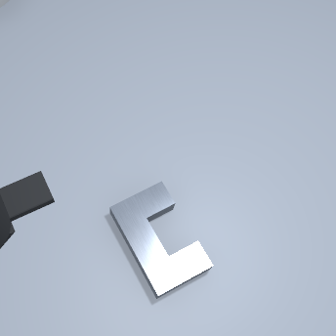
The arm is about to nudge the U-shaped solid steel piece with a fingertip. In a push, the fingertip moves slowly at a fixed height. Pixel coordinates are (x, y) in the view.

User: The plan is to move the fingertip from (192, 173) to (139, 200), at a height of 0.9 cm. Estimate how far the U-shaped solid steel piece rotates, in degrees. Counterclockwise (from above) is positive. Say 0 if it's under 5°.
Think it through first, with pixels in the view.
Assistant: In the view, it goes mostly left.
The center of mass is at (155, 240).
The push's line passes above the center of mass.
Pushing left, above the center of mass, turns it counterclockwise.
Answer: 27
